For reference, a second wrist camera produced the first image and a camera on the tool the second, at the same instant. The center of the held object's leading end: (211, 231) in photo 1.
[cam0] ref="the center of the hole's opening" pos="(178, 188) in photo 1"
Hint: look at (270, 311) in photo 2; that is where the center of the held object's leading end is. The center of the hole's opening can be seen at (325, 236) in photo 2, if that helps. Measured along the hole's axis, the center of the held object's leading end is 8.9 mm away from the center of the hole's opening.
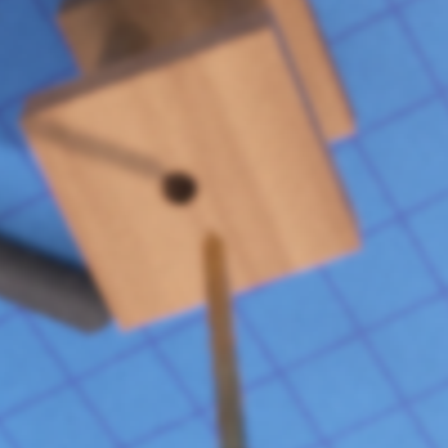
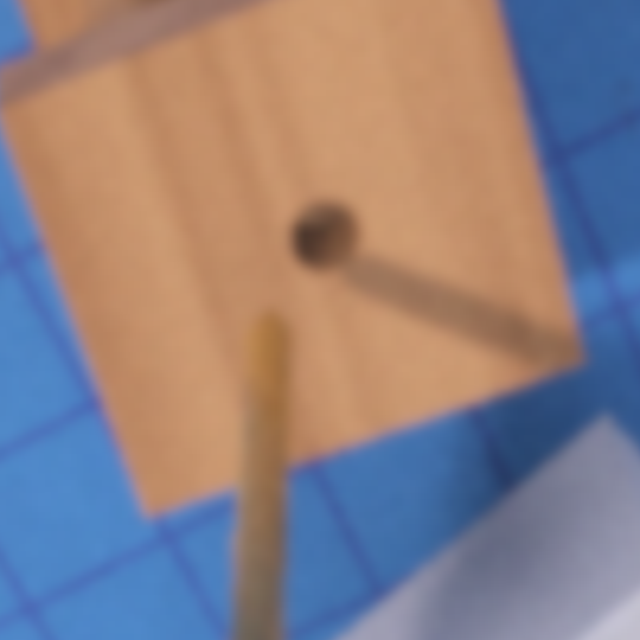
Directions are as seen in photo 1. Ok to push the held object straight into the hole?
Not yet. Swing the held object's tail end 5° to the left, pivoting on its leading end. Shift the held object 3.3 mm to the left and 0.5 mm further from the camera. Then guide it straight in.
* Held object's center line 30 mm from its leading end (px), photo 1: (229, 411)
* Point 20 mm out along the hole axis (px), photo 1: (163, 292)
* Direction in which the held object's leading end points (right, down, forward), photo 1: [-0.09, -0.48, 0.87]
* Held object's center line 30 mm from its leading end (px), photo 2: (257, 626)
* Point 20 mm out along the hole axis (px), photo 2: (364, 413)
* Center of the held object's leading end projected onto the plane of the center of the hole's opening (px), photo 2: (257, 237)
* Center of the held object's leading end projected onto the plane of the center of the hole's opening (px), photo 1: (216, 187)
